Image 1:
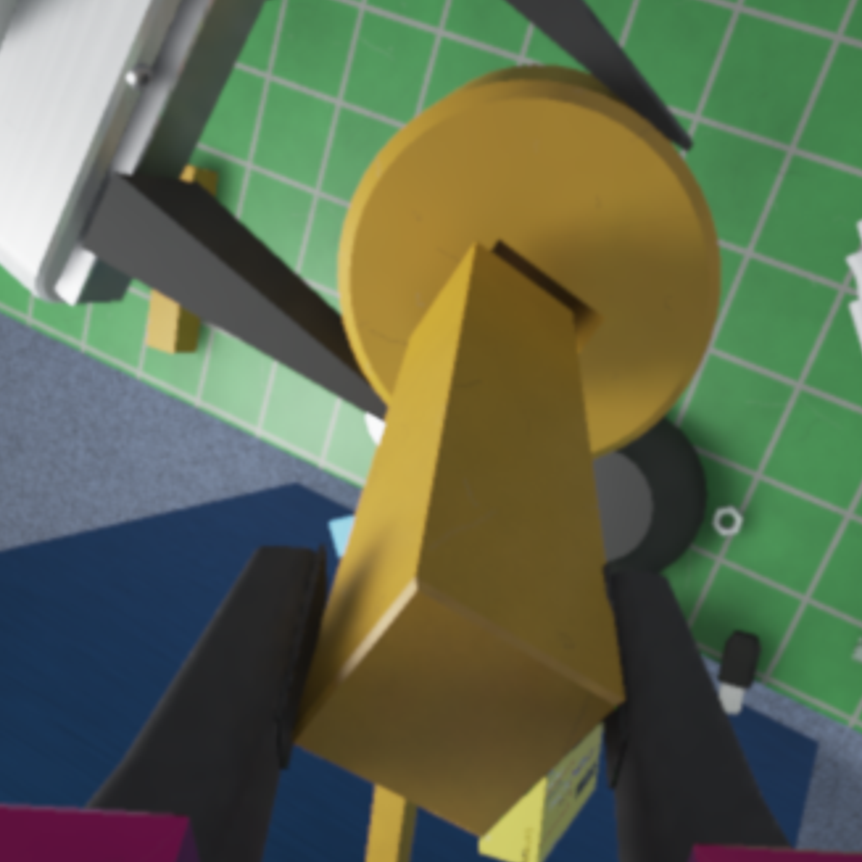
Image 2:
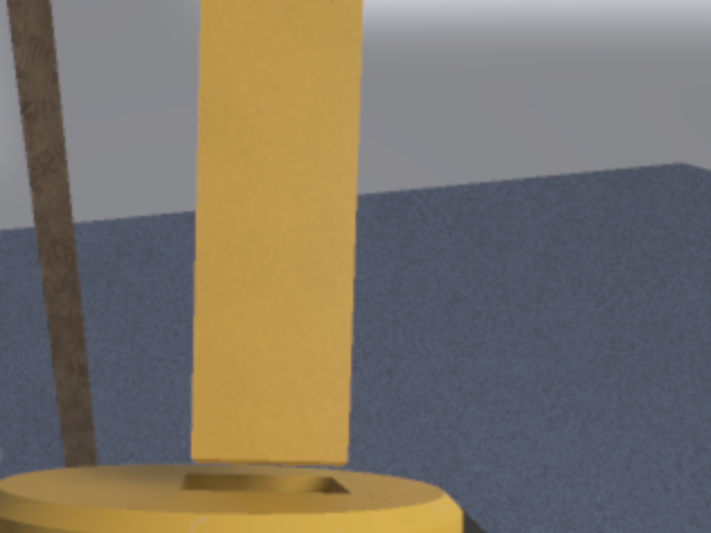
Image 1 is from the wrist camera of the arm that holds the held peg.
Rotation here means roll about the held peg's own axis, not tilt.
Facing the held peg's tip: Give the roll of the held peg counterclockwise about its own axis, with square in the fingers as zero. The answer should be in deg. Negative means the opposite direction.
31
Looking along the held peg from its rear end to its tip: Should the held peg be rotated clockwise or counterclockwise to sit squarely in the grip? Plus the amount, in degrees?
31 deg counterclockwise
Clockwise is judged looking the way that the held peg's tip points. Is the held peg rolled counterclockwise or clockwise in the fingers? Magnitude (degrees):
31 deg clockwise
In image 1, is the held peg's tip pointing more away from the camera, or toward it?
away
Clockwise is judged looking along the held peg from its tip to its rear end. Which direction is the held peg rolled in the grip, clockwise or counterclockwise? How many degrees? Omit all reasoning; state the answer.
31 deg counterclockwise
